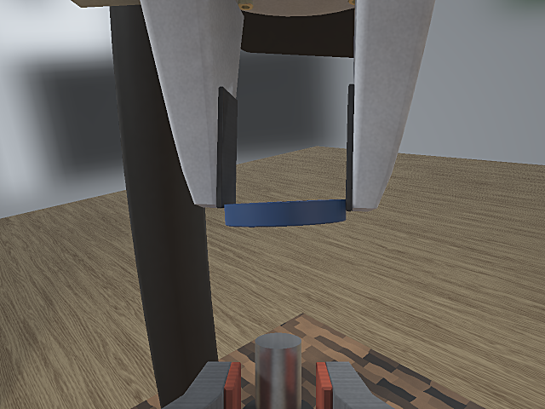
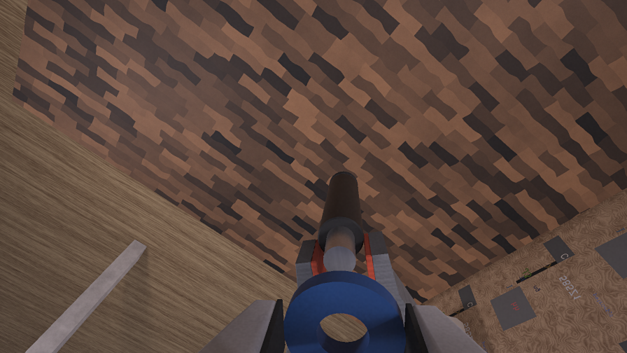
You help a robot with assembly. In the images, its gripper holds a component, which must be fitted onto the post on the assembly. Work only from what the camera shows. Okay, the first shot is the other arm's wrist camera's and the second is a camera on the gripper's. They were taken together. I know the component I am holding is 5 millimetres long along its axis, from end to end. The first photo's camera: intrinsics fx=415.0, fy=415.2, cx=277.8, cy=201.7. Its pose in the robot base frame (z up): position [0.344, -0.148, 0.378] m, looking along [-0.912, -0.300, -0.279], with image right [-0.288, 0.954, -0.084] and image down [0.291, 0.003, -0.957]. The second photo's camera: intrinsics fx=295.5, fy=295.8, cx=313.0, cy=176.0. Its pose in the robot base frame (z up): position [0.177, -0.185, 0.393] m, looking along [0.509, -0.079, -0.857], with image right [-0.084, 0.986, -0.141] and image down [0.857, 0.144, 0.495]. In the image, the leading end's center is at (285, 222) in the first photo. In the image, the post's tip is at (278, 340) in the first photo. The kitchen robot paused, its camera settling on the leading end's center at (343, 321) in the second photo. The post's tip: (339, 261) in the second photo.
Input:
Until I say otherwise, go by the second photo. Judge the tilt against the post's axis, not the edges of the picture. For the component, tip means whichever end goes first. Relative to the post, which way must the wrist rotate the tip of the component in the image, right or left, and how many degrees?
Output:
Left, 2 degrees

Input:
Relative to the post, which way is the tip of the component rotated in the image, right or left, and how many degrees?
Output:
Right, 2 degrees
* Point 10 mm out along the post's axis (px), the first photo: (278, 301)
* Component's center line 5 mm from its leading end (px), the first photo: (284, 202)
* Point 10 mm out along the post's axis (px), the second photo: (338, 276)
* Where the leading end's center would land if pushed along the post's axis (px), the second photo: (344, 262)
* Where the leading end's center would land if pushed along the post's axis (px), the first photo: (285, 341)
